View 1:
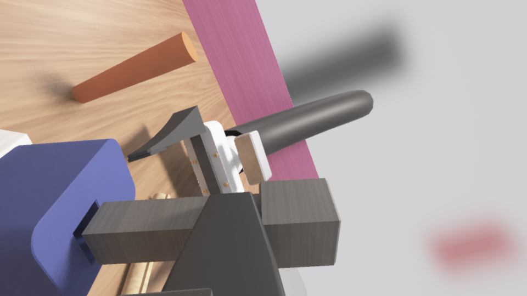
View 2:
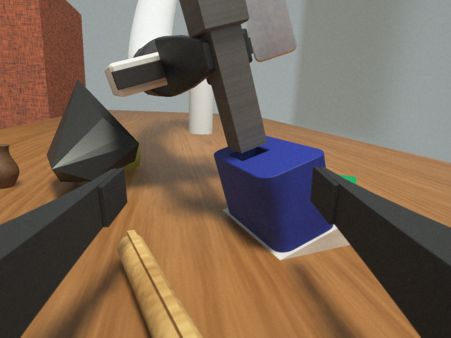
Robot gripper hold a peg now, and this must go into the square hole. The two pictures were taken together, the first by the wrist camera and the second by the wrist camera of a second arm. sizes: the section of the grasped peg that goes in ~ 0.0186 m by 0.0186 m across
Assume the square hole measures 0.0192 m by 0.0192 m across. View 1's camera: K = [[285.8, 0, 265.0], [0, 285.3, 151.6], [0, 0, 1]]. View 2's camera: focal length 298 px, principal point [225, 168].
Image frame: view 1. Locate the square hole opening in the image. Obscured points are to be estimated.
[94, 231]
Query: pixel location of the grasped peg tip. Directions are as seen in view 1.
[101, 232]
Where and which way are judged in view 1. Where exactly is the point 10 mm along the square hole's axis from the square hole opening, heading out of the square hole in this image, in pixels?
[117, 230]
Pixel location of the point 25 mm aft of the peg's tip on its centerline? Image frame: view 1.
[158, 229]
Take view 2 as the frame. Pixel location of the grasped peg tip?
[247, 145]
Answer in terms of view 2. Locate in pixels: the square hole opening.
[248, 152]
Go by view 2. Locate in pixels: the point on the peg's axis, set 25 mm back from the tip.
[237, 107]
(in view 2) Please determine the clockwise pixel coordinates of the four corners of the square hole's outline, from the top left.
[229, 154], [254, 144], [269, 149], [242, 160]
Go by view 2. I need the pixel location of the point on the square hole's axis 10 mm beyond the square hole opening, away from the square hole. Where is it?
[245, 137]
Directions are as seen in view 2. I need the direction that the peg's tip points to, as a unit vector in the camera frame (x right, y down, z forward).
[0.26, 0.91, 0.34]
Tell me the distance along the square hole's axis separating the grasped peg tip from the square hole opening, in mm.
3.9
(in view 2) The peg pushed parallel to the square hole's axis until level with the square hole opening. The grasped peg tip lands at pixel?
[248, 151]
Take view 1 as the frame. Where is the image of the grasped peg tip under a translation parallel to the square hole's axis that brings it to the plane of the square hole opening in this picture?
[91, 233]
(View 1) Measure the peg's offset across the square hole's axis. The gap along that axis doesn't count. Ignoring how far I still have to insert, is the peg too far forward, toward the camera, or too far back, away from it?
It's too far forward.
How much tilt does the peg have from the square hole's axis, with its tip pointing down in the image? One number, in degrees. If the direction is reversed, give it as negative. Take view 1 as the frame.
-1
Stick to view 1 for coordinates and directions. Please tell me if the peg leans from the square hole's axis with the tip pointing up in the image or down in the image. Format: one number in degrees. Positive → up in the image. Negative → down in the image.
1
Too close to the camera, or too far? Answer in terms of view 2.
Too far.
